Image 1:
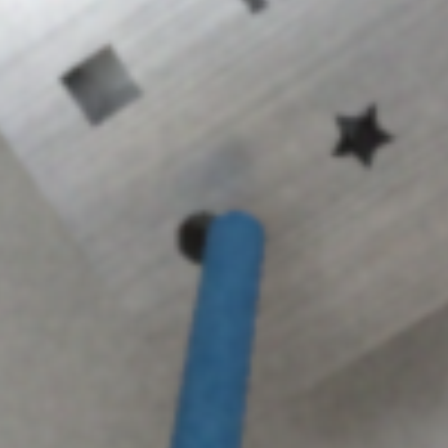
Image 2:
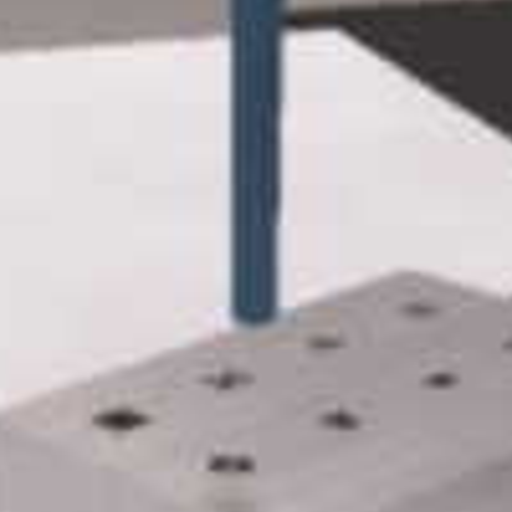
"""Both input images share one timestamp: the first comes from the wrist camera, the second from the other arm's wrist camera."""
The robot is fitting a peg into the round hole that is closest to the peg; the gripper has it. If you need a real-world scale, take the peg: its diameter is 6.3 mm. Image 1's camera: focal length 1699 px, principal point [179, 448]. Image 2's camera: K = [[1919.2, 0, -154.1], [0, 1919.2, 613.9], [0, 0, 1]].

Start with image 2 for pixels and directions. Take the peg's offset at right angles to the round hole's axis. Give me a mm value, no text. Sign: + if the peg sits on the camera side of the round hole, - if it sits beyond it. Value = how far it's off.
-5.4
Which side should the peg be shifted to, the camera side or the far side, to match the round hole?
The camera side, 5.4 mm.
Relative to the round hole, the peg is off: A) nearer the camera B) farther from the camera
B
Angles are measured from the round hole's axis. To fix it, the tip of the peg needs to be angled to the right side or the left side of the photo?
It needs to be angled to the left side.
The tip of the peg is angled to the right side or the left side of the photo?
It is angled to the right side.
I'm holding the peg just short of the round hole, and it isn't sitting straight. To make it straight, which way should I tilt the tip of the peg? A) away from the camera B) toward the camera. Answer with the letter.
B
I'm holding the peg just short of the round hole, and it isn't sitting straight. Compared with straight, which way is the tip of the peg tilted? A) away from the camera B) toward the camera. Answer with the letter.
A
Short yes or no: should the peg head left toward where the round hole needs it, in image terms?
Yes
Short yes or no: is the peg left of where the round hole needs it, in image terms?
No
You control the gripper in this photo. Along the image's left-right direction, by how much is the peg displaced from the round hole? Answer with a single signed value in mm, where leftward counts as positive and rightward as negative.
-2.1 mm
